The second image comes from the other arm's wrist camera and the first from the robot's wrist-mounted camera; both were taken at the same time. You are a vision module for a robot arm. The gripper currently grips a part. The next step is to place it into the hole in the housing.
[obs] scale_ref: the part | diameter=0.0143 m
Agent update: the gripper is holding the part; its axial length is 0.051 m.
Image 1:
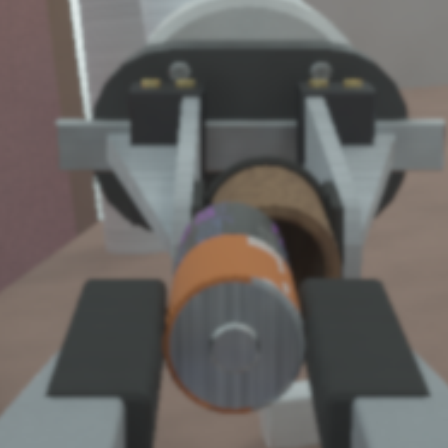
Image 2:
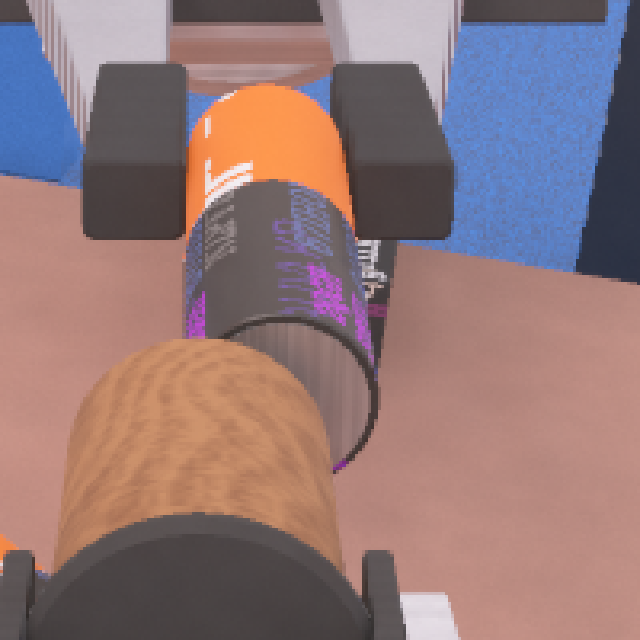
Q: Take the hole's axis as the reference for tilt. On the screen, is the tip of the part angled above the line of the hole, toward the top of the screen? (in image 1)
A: No
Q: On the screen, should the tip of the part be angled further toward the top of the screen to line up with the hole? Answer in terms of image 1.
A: Yes
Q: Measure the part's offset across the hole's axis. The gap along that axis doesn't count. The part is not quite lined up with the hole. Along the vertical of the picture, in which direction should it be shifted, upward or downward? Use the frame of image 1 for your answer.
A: Downward
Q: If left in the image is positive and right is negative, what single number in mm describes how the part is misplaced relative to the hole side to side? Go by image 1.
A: +6 mm
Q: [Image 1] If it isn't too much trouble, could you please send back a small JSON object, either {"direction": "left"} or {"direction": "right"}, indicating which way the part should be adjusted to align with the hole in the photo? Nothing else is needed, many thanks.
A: {"direction": "right"}
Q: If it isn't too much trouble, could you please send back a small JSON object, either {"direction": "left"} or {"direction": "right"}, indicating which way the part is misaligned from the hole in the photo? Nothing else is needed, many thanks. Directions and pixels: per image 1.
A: {"direction": "left"}
